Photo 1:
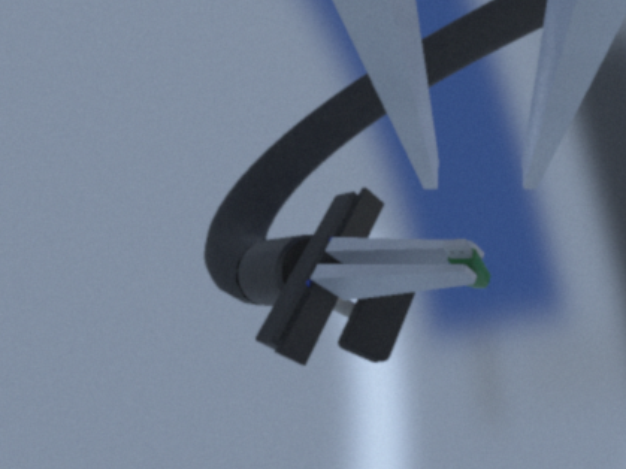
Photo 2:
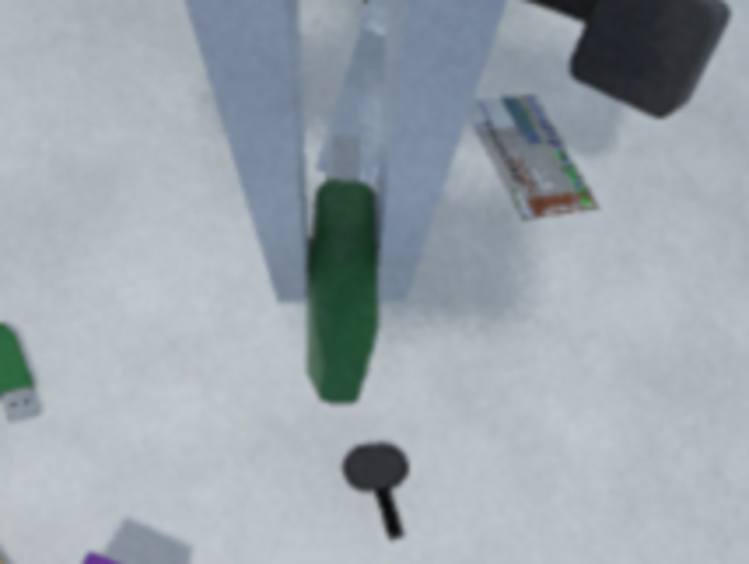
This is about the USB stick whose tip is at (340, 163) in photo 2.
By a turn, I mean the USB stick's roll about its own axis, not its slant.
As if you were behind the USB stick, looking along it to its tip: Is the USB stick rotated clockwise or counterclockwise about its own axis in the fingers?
clockwise
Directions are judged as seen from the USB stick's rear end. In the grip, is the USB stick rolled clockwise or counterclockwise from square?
clockwise
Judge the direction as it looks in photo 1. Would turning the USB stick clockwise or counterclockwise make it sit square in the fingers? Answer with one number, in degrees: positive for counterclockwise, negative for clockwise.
-7
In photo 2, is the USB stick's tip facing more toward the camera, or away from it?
away
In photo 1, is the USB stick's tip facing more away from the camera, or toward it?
toward
